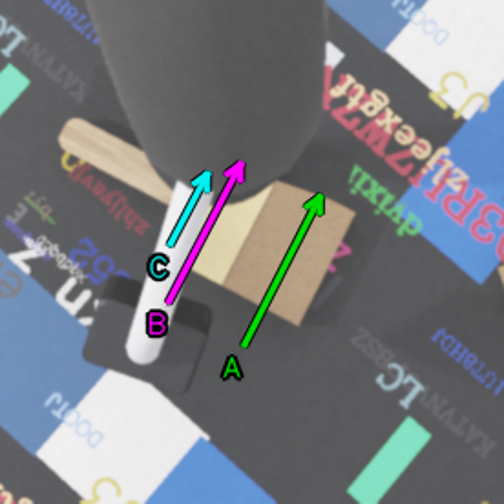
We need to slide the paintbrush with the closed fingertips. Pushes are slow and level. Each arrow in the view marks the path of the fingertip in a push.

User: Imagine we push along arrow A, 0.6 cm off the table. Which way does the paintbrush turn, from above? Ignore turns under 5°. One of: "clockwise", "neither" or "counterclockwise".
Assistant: counterclockwise
